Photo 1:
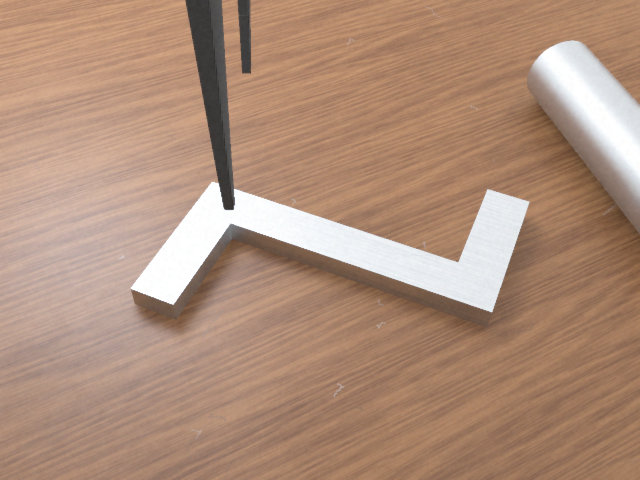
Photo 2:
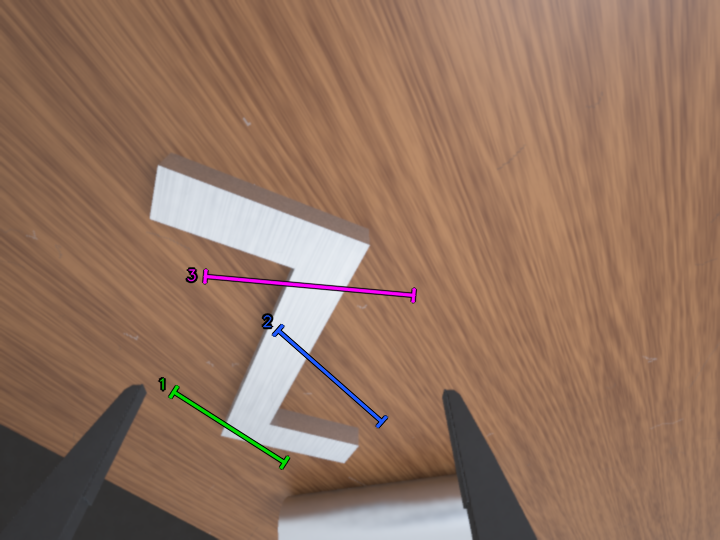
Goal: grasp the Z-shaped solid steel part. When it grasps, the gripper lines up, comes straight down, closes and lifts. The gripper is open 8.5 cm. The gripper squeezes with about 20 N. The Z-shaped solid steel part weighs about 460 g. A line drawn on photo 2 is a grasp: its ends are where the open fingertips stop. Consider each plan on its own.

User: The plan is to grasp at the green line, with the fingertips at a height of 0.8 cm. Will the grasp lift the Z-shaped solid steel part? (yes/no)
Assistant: no

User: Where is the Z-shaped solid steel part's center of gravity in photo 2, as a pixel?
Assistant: [281, 350]

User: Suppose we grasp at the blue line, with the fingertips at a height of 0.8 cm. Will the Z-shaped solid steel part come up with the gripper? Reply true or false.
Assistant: false
